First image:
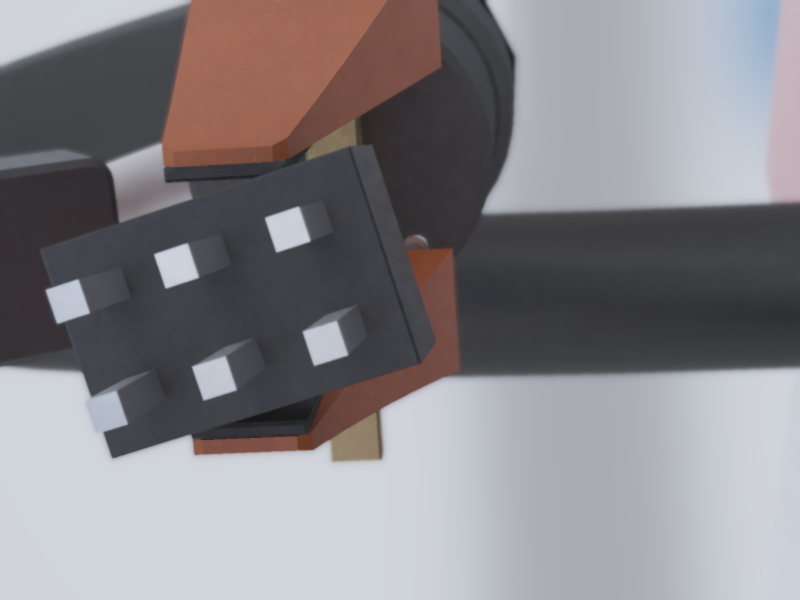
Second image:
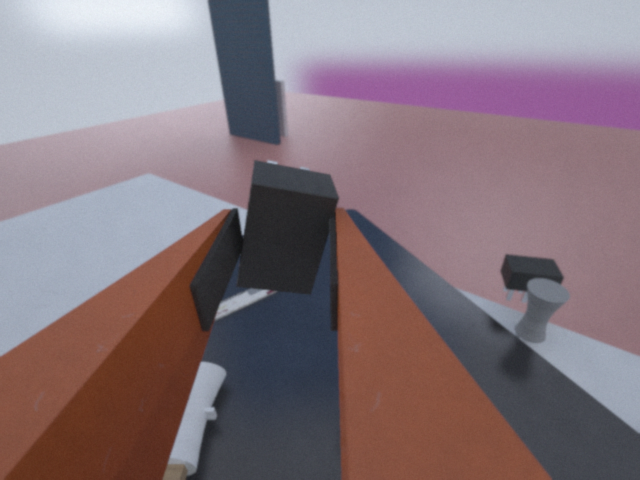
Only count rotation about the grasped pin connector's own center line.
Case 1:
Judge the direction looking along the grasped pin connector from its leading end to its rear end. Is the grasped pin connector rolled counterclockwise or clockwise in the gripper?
Counterclockwise
